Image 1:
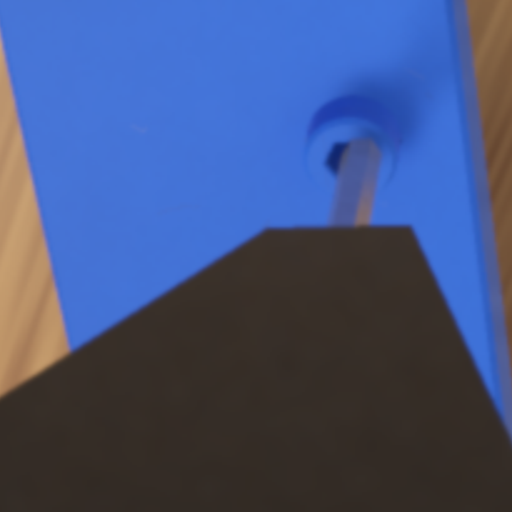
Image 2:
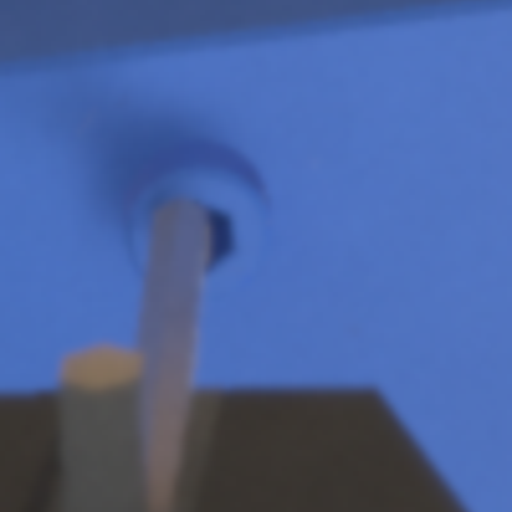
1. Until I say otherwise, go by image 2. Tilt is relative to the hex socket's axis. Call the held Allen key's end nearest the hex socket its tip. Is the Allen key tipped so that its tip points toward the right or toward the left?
Its tip points toward the right.
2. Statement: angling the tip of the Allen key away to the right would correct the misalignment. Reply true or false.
false
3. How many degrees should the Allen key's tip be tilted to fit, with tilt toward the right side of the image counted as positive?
-5°
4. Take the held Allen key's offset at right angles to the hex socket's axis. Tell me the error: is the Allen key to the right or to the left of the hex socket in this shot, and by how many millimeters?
To the left, 1 millimeter
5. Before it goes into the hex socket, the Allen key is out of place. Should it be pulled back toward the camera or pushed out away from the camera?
Pushed out
